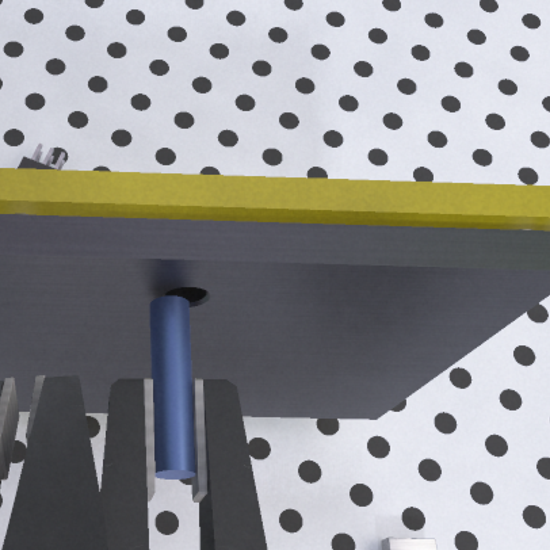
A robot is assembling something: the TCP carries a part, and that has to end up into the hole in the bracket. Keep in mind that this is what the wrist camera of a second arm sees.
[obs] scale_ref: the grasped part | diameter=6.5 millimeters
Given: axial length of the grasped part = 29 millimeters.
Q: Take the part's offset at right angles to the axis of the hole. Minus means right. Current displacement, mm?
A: 2.8 mm
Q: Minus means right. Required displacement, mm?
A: -2.8 mm
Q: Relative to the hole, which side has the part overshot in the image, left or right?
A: Left
